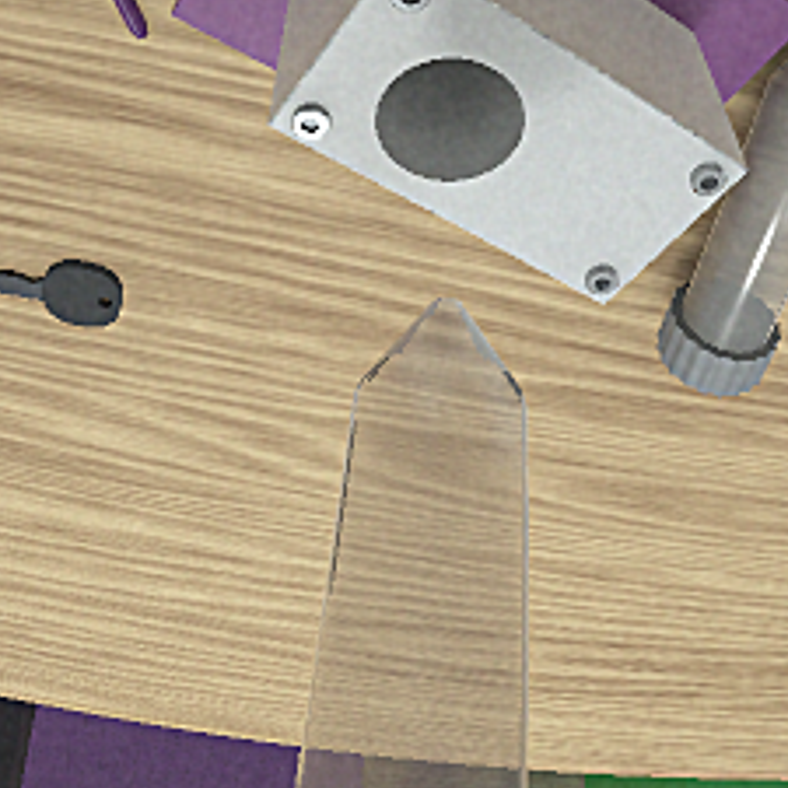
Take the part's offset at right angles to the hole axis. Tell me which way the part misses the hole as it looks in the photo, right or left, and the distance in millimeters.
Left, 2.2 millimeters
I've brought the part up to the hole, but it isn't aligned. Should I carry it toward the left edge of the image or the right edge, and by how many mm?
The right edge, 2.2 mm
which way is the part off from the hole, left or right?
left
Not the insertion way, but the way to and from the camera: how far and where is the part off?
14.2 mm too far from the camera
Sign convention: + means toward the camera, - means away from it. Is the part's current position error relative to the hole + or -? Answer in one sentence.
The error is -.
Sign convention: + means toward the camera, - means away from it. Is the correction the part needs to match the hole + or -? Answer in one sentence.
The correction is +.
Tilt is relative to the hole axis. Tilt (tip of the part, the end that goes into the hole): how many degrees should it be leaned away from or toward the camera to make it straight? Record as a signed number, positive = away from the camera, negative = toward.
-5°
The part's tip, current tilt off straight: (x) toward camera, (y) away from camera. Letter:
y
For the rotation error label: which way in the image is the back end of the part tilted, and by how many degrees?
Left, 4°
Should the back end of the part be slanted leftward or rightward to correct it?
It should be slanted rightward.
